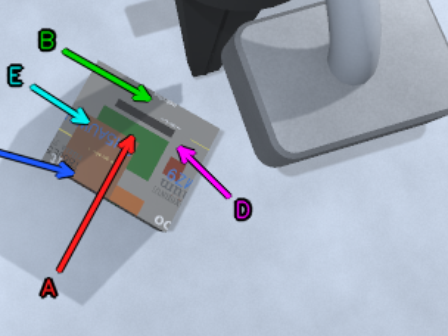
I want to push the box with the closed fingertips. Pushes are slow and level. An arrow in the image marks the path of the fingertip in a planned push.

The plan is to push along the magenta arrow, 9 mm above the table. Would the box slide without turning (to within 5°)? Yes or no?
No
